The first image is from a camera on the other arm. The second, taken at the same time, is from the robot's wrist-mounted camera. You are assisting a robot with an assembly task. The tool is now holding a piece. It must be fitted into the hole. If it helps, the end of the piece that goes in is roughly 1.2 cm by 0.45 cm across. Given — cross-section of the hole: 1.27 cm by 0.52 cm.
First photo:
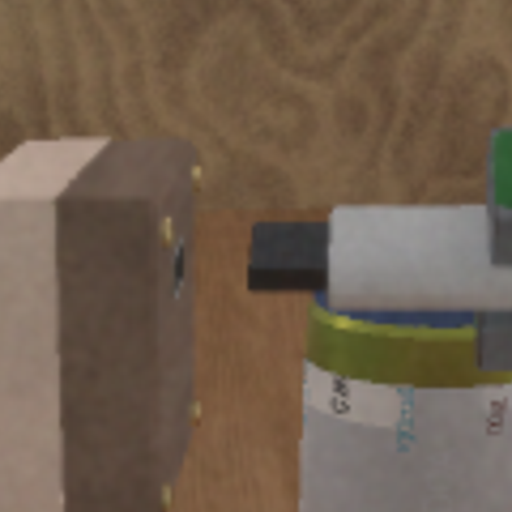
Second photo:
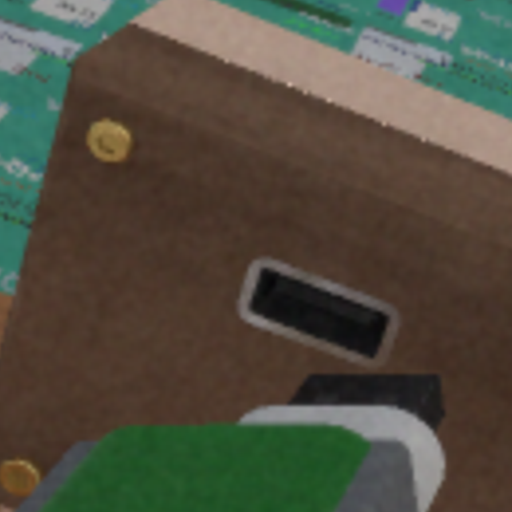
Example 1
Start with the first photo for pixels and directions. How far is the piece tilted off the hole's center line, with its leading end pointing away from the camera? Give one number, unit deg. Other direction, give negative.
0
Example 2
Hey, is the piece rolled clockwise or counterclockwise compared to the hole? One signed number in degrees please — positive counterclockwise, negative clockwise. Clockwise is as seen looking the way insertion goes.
24
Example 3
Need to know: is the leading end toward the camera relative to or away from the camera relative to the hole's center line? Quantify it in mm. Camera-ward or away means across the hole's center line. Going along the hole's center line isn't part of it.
9 mm away
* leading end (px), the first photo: x=250, y=257
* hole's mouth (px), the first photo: x=178, y=268
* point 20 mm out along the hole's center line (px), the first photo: x=313, y=268
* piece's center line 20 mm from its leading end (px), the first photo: x=382, y=257
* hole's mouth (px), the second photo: x=319, y=313
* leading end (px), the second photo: x=377, y=394
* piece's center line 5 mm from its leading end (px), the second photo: x=361, y=419
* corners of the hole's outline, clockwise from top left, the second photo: x=261, y=265, x=391, y=314, x=375, y=360, x=247, y=311
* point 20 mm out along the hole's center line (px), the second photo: x=246, y=406
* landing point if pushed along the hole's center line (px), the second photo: x=407, y=347
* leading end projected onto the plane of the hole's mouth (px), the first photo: x=184, y=256
